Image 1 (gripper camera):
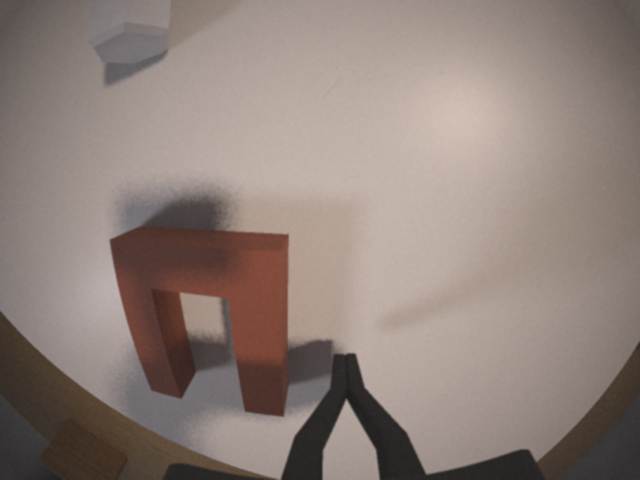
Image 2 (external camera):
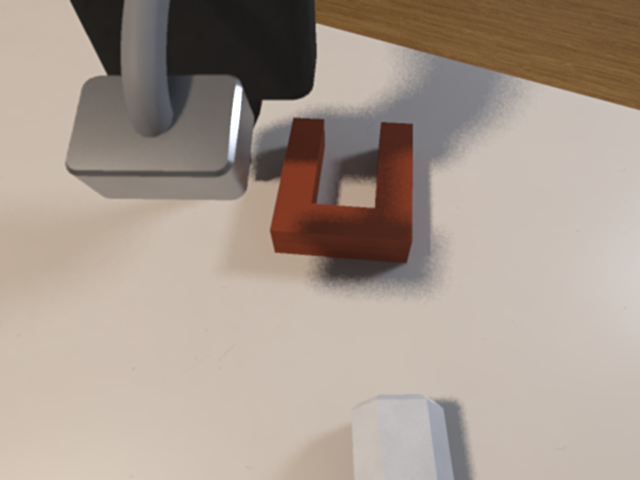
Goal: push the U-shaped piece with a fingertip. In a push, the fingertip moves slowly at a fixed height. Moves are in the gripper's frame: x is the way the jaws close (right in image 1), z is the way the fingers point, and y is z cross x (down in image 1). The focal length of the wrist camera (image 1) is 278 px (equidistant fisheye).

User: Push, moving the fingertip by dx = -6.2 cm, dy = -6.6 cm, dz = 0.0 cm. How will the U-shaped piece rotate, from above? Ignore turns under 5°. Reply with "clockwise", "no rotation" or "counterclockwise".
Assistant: counterclockwise
